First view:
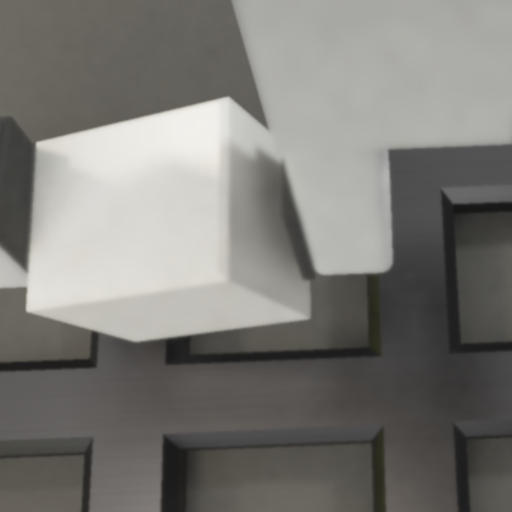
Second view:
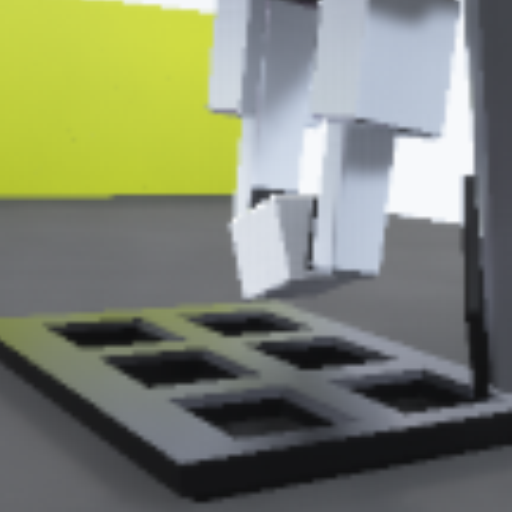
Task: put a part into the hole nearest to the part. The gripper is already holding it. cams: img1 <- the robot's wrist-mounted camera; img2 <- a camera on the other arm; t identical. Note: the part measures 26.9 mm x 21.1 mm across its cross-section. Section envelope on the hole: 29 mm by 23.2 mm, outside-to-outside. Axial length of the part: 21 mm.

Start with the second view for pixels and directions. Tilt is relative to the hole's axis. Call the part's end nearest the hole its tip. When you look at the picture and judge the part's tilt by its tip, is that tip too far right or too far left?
The tip is too far right.
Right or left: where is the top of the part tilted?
left
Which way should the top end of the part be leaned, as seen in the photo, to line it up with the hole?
Right
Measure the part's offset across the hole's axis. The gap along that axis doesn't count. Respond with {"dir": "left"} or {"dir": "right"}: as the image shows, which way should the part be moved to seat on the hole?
{"dir": "right"}
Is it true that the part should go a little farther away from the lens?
No
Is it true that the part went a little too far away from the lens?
Yes
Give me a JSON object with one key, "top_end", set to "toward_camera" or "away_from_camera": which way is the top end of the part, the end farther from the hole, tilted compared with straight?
{"top_end": "away_from_camera"}
